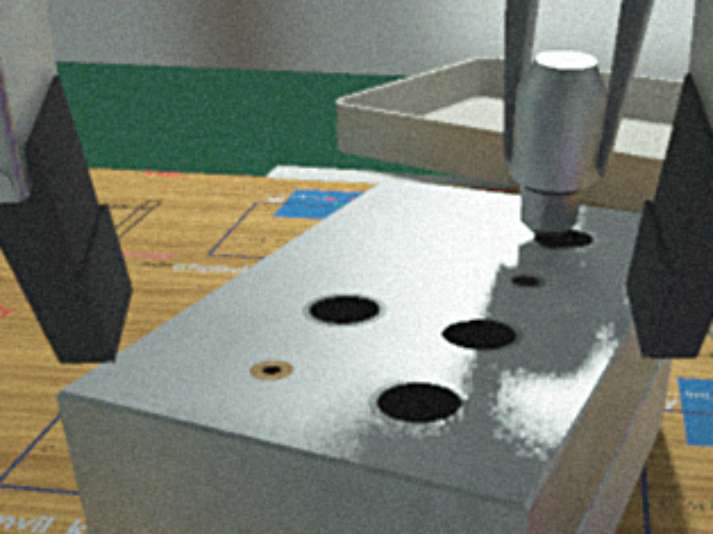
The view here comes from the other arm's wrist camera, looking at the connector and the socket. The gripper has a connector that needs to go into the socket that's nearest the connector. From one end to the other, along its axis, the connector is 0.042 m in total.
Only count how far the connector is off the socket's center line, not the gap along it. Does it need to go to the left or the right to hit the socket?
right
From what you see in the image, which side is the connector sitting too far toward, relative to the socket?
The left
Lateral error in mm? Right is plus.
-4.4 mm
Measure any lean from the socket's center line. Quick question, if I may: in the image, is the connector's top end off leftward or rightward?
It is off 2° rightward.
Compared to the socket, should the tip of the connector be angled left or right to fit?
Right.
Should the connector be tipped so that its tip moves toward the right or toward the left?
Its tip should move toward the right.
